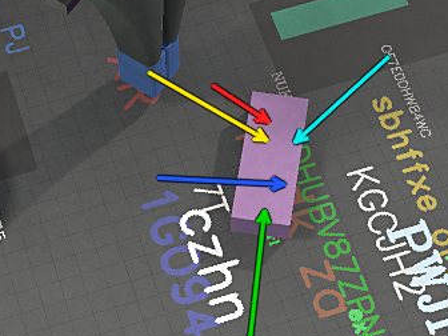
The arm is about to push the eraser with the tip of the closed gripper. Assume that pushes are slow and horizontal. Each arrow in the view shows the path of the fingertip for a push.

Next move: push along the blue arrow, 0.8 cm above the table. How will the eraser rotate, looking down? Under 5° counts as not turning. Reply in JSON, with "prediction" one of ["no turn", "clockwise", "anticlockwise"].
{"prediction": "anticlockwise"}
